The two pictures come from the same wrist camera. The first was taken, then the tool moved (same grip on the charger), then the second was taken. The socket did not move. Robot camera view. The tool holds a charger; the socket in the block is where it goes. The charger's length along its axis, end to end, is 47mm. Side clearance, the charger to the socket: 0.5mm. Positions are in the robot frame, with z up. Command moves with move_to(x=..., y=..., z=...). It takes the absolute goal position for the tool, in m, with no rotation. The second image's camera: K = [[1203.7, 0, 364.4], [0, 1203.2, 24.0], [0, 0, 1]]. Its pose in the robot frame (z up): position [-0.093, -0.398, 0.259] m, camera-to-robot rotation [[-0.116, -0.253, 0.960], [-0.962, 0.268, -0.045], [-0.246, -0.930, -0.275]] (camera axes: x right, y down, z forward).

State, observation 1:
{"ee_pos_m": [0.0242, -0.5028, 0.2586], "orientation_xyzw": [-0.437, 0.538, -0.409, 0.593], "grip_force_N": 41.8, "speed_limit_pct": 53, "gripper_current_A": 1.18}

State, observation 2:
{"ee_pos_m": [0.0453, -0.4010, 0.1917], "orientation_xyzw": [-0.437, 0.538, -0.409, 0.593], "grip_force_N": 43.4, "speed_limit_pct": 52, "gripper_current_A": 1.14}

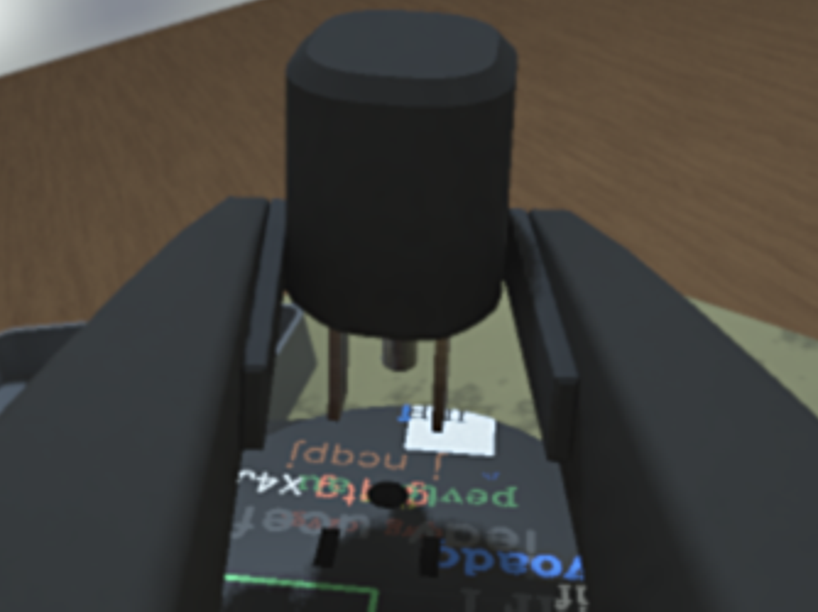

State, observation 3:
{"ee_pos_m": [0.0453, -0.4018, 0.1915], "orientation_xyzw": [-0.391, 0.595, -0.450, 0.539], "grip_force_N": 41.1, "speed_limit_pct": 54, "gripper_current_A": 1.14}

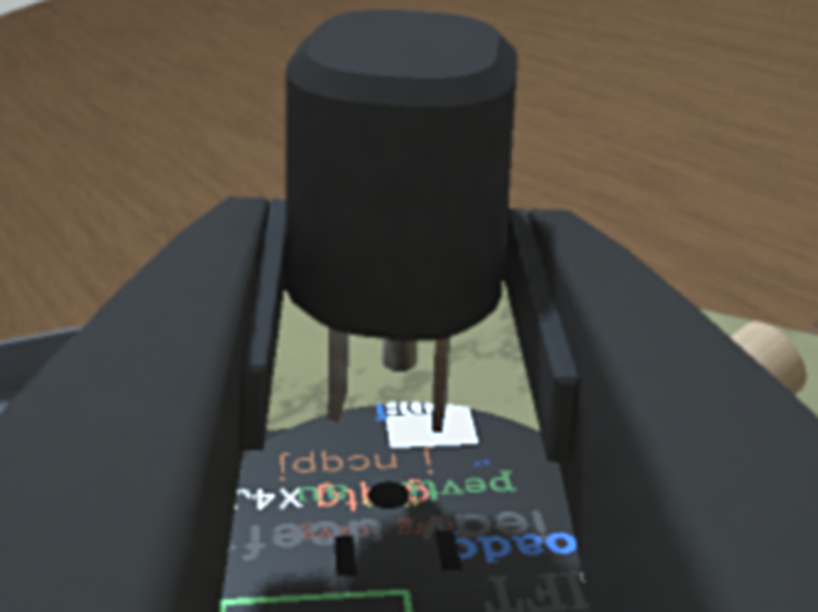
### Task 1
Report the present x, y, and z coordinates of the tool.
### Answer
[0.0453, -0.4018, 0.1915]
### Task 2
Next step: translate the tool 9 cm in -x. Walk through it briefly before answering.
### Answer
Now at [0.0453, -0.4018, 0.1915]
Move by [-0.0900, 0.0000, 0.0000]
x: 0.0453 - 0.0900 = -0.0447
y: -0.4018 + 0.0000 = -0.4018
z: 0.1915 + 0.0000 = 0.1915
So: move_to(x=-0.0447, y=-0.4018, z=0.1915)
